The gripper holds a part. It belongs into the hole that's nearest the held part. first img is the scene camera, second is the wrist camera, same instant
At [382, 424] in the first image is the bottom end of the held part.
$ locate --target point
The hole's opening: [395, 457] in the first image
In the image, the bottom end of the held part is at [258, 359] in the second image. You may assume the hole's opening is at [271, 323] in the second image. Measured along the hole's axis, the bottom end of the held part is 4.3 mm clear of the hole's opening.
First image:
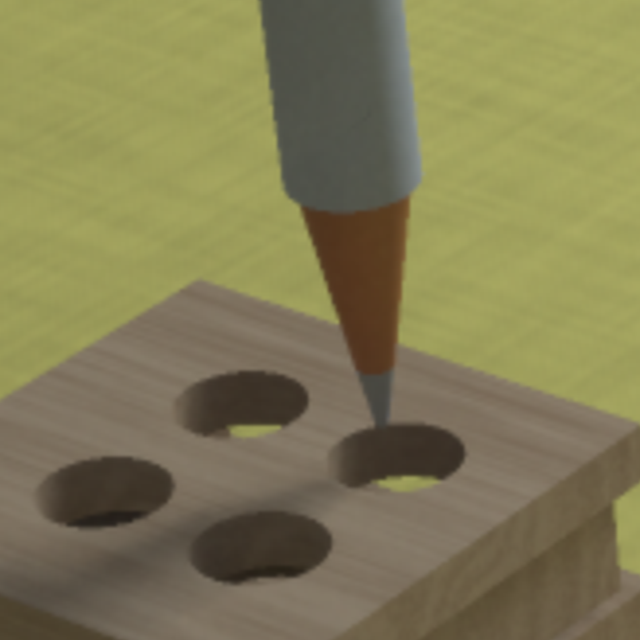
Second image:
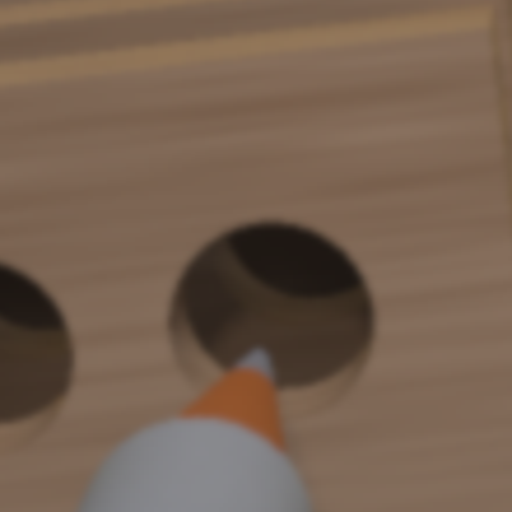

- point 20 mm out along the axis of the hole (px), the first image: [375, 288]
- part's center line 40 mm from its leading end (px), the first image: [340, 74]
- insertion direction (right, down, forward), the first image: [0.03, 0.79, 0.61]
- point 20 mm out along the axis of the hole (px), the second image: [232, 433]
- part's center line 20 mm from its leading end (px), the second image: [216, 477]
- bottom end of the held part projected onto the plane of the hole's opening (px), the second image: [266, 337]
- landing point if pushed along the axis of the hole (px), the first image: [386, 460]
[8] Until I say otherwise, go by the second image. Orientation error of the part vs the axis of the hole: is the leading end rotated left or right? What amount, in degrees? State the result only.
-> 0°
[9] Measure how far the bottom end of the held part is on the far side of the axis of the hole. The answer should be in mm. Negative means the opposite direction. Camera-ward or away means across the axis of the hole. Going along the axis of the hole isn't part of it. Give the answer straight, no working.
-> 1.1
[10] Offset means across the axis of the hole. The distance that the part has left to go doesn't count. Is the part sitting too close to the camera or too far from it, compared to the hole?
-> Too far
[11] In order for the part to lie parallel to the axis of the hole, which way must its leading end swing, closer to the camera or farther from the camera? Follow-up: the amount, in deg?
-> 0°
